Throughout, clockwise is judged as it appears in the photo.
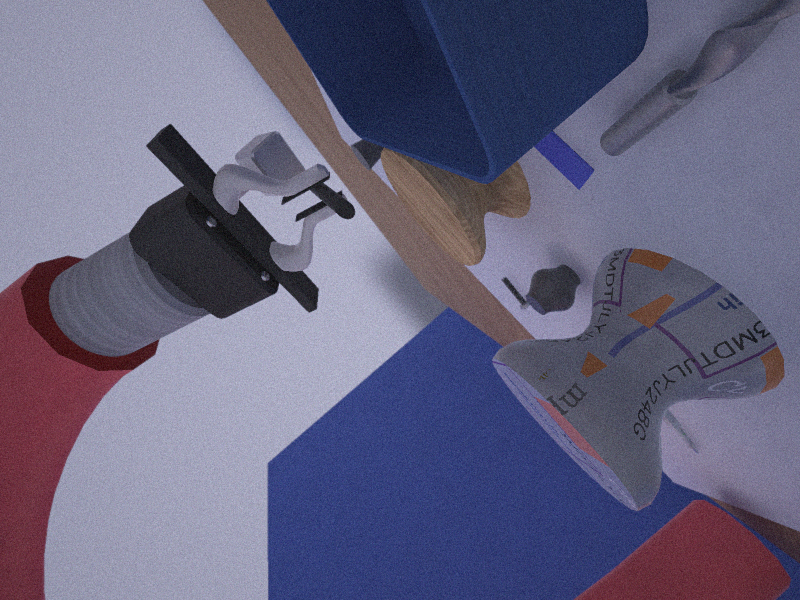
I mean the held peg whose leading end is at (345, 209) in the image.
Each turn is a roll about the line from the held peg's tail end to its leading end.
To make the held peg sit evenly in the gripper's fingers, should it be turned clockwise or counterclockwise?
Clockwise
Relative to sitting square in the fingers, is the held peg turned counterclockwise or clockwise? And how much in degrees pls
16 deg counterclockwise
